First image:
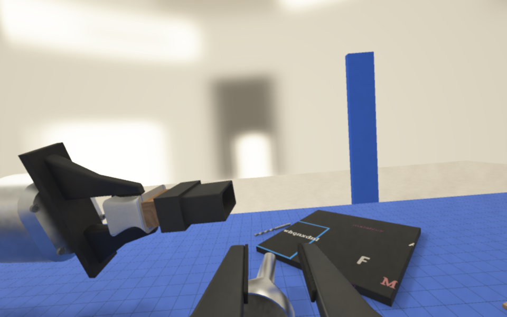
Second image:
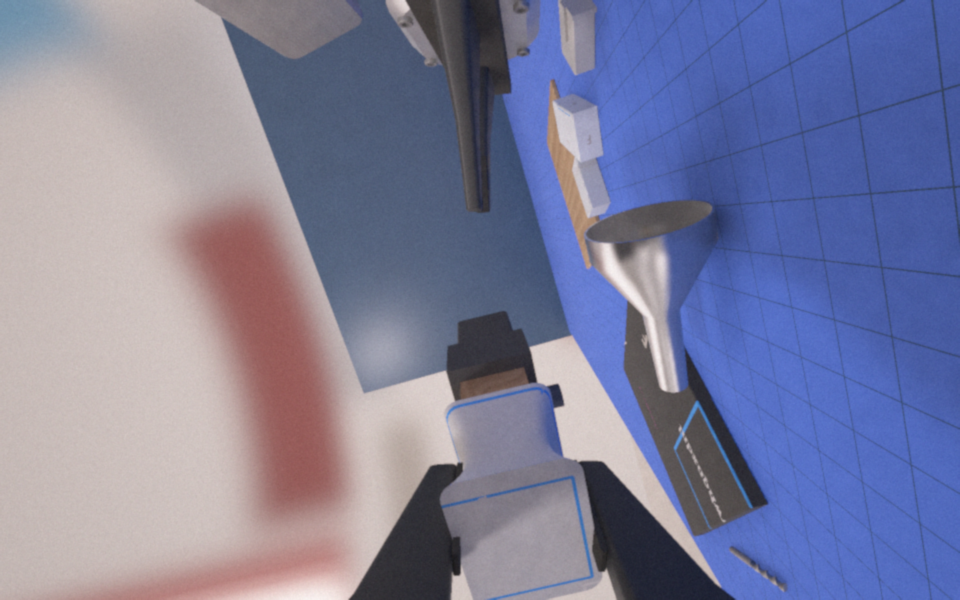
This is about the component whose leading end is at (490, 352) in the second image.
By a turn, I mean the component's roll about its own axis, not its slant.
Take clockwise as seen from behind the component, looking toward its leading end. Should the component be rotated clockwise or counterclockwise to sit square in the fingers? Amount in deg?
12 degrees clockwise
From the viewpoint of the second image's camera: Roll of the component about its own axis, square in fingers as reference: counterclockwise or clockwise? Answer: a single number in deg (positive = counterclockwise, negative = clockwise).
12
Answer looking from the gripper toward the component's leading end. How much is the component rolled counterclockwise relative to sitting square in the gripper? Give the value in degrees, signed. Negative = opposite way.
12
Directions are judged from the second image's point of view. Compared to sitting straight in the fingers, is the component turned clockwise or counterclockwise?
Counterclockwise
